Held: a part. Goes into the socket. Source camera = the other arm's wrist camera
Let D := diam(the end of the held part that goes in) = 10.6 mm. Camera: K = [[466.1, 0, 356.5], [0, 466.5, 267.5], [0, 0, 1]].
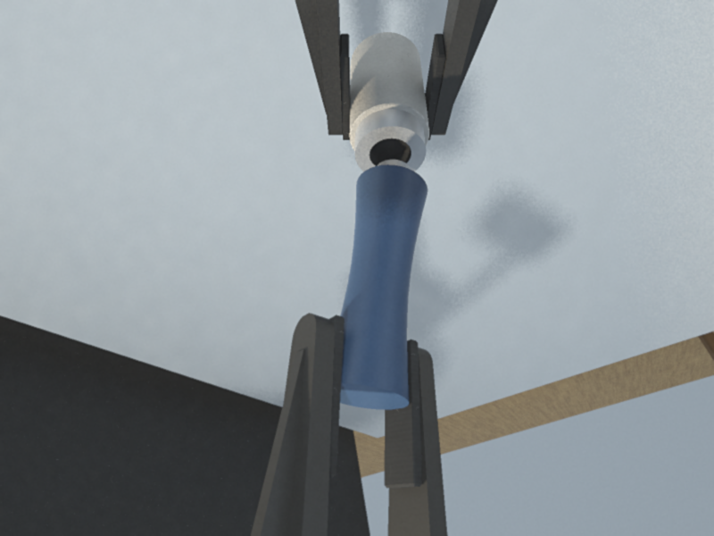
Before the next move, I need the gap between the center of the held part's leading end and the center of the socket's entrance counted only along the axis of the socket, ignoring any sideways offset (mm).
4.7 mm

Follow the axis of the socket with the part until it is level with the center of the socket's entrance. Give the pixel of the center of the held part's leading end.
(393, 160)

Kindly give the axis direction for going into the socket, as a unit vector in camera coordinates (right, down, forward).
[0.00, -0.84, 0.55]

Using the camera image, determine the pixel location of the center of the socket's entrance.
(390, 154)

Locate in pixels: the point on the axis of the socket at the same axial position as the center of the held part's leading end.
(391, 167)

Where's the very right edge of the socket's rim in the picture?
(410, 153)

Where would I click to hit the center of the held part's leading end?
(394, 172)

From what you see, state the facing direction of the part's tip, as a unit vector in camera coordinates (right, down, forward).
[0.14, -0.86, 0.48]

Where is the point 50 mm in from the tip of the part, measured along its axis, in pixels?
(370, 345)

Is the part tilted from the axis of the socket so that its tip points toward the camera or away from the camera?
Toward

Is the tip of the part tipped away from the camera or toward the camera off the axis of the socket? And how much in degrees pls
Toward, 3°

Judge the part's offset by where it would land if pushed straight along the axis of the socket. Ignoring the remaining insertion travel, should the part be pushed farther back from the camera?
No.

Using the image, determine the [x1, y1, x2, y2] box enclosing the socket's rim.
[369, 138, 410, 169]
